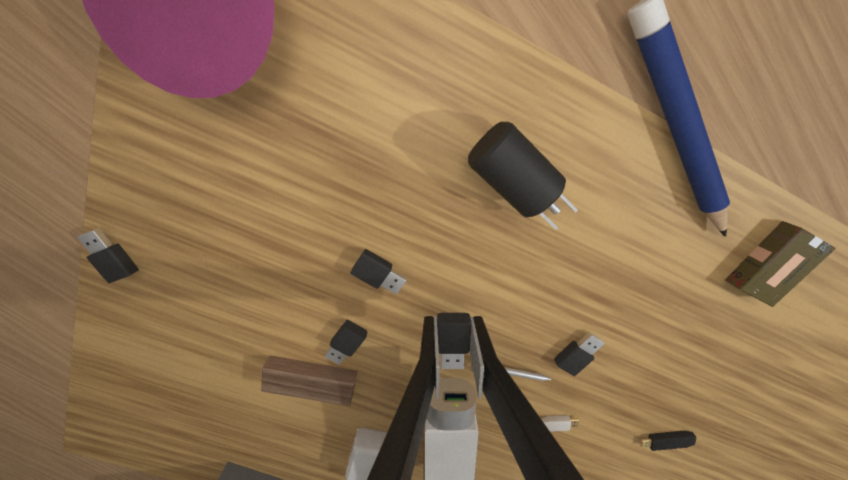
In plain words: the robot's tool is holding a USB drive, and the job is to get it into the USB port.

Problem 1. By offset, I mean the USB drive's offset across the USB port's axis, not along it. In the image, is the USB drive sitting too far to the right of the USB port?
No
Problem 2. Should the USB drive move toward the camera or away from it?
away
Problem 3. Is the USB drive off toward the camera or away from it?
toward
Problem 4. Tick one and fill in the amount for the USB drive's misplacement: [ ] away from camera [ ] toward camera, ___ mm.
Toward camera, 1.7 mm
